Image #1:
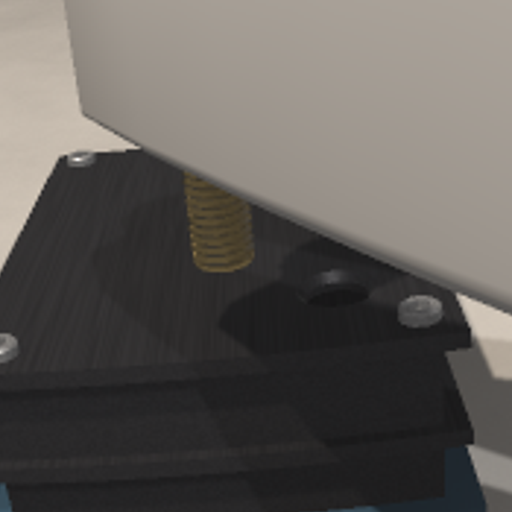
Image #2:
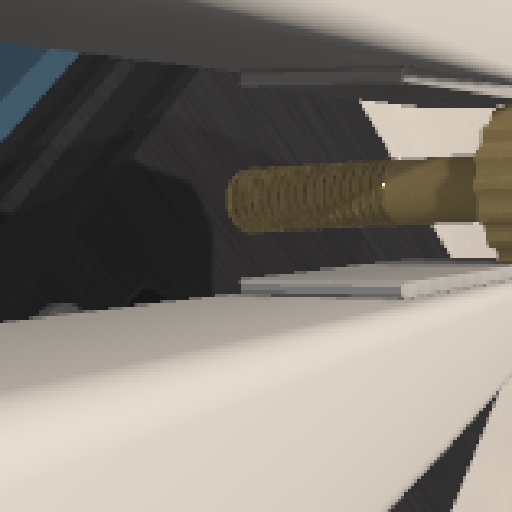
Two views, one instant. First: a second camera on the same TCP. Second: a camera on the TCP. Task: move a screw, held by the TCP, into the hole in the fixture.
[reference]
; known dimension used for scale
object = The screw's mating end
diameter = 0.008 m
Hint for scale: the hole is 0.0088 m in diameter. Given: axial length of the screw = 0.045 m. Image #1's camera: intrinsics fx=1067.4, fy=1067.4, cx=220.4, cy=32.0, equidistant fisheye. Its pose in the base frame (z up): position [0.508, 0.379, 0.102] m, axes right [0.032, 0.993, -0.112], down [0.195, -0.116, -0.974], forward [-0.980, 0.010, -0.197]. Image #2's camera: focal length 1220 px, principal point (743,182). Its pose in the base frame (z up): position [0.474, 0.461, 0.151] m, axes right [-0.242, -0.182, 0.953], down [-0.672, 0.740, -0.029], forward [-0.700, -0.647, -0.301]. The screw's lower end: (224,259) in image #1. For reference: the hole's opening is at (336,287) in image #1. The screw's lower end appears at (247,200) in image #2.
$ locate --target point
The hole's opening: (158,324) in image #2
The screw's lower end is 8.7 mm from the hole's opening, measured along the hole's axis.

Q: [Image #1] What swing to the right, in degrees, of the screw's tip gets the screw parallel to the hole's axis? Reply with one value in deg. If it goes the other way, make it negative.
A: 1

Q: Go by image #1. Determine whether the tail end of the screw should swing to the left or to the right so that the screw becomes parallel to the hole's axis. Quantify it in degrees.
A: left, 1 degree

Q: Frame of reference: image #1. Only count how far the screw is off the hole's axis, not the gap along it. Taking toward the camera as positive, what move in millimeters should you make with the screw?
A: -6.3 mm

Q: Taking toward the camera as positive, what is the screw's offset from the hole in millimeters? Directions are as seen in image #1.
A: 6.3 mm

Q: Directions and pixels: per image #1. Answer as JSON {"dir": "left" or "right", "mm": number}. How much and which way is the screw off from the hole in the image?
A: {"dir": "left", "mm": 14.3}

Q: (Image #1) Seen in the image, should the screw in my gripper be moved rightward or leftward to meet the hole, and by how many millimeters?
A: Rightward, 14.3 mm
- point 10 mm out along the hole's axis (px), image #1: (331,220)
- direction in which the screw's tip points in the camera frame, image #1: [0.10, 0.97, 0.23]
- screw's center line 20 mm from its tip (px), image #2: (385,193)
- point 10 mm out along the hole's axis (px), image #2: (227,325)
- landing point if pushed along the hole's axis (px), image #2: (189,202)
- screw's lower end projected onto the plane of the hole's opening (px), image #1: (231,319)
